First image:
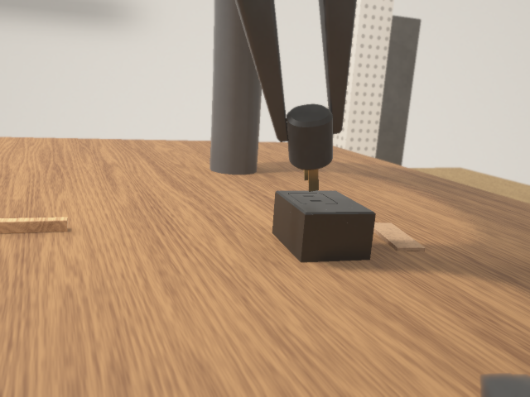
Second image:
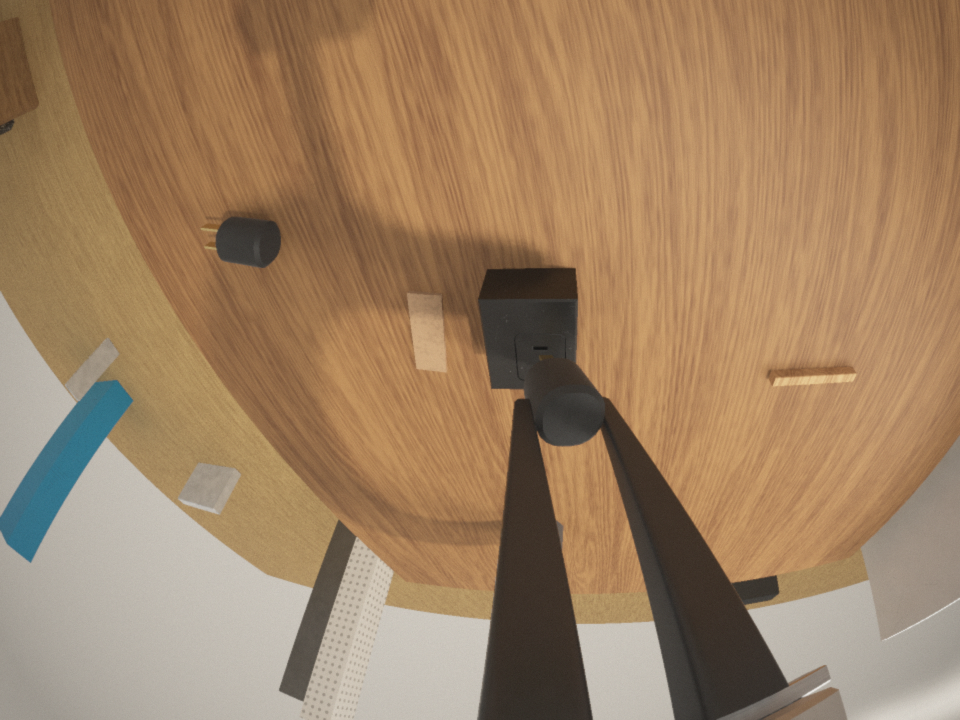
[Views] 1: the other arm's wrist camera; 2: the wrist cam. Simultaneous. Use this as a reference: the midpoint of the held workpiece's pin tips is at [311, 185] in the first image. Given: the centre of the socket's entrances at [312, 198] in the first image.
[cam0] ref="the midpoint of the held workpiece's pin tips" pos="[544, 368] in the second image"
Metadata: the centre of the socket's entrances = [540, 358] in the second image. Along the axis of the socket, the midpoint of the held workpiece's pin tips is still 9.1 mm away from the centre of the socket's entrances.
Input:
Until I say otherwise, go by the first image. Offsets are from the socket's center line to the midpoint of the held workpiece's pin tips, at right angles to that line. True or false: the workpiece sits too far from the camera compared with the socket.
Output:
False
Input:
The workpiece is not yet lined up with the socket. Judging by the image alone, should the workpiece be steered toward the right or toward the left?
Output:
Toward the right
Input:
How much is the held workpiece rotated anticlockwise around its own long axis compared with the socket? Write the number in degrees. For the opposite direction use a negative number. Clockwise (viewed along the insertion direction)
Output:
-6.9
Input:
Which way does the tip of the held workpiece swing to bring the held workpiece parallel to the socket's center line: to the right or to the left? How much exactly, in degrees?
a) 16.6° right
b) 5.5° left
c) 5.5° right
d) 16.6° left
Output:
b
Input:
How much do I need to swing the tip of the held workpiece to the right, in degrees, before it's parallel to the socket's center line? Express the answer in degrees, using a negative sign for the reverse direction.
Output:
-5.5
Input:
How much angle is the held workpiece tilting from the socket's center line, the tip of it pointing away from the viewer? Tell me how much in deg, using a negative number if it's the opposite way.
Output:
24.3
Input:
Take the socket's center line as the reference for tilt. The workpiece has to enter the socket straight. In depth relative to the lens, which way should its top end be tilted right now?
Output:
Away from the lens
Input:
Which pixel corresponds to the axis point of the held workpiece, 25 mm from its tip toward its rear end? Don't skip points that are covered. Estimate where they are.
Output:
[310, 152]
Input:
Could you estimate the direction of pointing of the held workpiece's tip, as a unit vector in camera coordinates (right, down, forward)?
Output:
[0.08, 0.80, 0.60]
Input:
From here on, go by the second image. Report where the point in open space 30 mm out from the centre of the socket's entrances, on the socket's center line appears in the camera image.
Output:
[537, 402]
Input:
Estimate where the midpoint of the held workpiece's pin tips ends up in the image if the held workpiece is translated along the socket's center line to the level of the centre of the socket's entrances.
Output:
[545, 356]
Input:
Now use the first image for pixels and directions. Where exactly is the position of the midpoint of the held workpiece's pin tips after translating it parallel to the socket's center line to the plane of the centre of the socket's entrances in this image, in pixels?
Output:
[310, 198]
